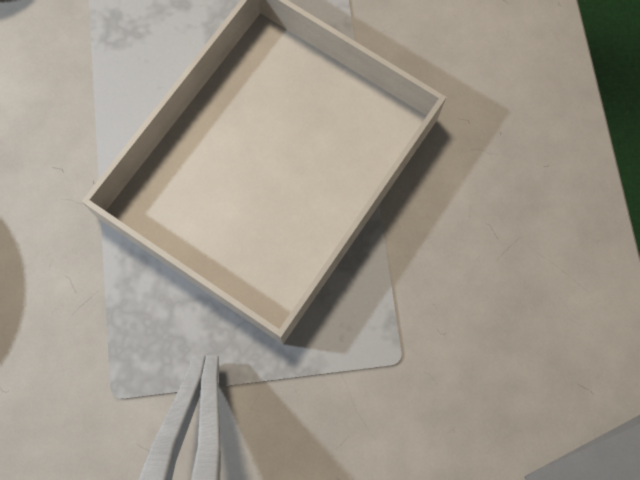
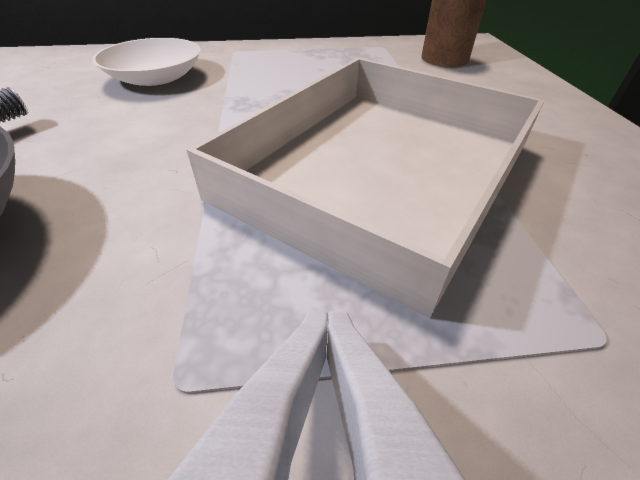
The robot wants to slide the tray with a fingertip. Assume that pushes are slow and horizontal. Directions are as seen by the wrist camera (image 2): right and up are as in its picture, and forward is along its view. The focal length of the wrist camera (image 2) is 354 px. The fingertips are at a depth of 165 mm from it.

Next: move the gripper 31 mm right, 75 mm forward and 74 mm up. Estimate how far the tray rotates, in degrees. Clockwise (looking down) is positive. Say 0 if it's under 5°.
0

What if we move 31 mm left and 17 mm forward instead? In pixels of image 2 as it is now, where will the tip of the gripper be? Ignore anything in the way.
(266, 319)

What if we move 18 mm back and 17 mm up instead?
(328, 297)

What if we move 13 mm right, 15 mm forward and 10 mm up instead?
(353, 300)
